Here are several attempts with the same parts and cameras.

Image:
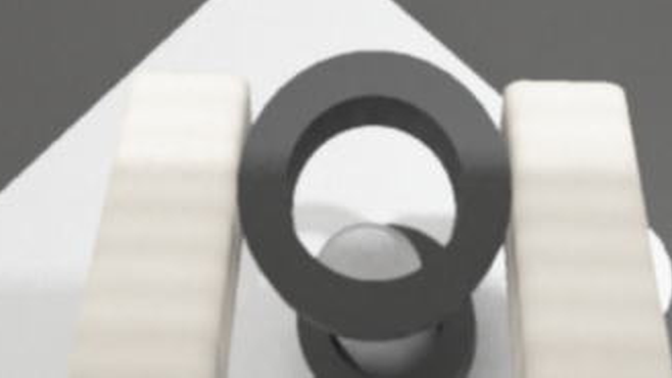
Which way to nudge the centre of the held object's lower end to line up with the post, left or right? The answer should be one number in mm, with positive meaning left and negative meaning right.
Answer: 2.9
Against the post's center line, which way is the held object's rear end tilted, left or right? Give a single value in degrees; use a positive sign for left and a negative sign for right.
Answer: -6
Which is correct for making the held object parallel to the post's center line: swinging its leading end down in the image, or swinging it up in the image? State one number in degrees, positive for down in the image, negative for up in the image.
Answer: 6

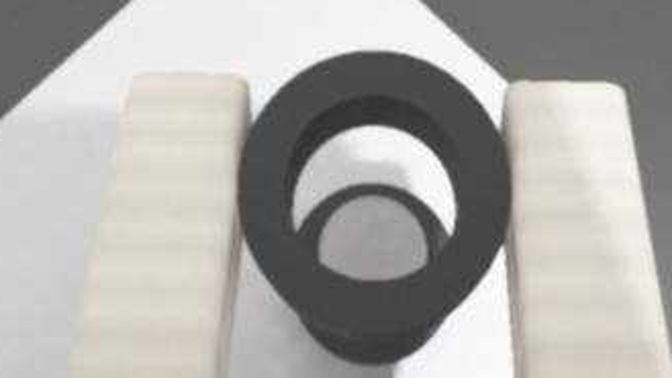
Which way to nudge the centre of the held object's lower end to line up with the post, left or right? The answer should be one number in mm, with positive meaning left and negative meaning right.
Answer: 0.0
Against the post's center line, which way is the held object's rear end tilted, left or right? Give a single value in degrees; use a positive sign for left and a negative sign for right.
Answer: 0
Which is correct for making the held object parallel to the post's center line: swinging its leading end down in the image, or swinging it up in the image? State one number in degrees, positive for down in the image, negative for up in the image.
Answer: 0

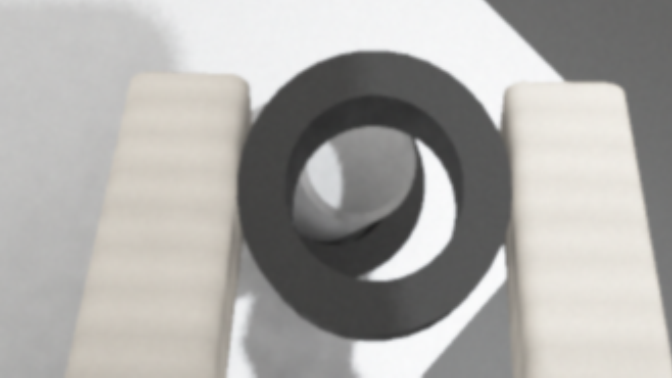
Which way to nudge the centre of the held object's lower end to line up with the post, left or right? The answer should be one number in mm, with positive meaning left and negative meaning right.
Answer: -0.4
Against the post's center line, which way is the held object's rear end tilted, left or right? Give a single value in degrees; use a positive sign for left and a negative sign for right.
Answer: 8
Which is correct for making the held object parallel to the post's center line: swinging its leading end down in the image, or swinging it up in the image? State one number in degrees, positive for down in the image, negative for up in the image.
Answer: -4

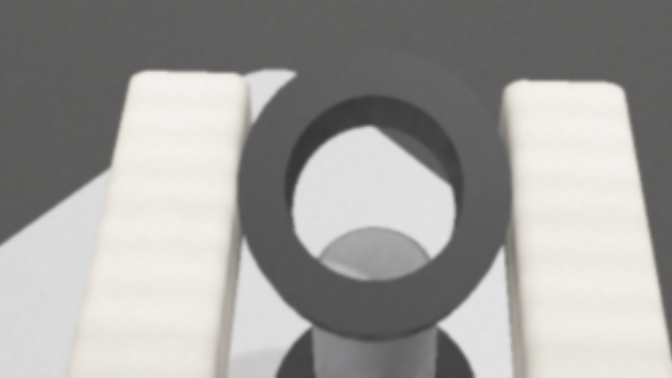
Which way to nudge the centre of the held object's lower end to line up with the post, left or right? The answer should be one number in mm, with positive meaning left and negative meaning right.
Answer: 0.0
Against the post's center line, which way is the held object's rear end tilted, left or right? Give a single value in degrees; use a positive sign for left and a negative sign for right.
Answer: 0
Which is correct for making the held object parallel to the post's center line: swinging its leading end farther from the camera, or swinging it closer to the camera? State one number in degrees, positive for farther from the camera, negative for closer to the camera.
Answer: -29

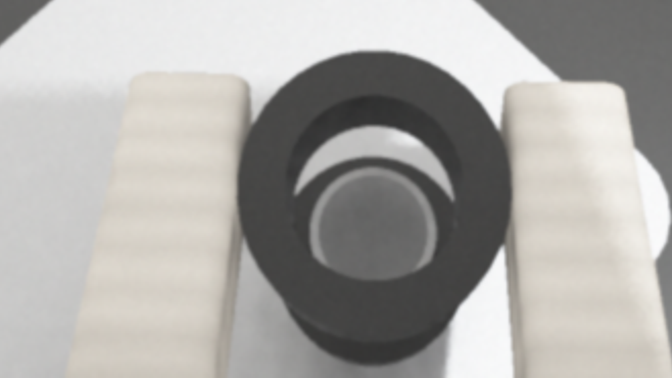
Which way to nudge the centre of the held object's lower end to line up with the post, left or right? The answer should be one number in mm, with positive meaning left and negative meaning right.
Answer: 0.0
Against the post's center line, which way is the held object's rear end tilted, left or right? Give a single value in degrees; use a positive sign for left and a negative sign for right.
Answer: 0
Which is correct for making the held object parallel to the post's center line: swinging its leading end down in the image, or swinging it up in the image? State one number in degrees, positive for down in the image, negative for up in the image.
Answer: 0

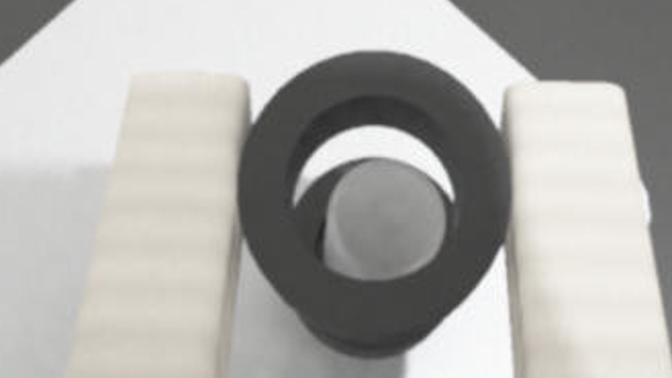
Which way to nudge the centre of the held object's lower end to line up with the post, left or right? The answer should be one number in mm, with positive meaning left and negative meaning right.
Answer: -1.8
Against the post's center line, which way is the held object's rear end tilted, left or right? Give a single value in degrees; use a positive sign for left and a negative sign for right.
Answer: 3
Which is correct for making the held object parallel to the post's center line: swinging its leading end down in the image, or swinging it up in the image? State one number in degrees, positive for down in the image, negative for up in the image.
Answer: 2

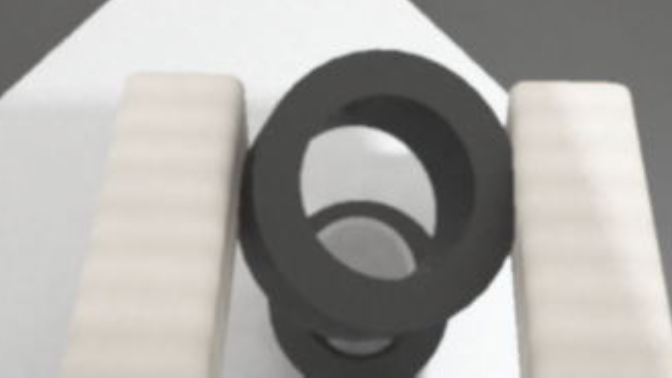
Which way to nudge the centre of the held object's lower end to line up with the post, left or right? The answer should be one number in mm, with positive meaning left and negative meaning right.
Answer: 0.1
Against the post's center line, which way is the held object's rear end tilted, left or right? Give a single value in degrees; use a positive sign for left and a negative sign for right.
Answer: -12
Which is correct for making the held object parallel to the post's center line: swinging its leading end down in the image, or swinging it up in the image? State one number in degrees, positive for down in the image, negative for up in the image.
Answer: -1
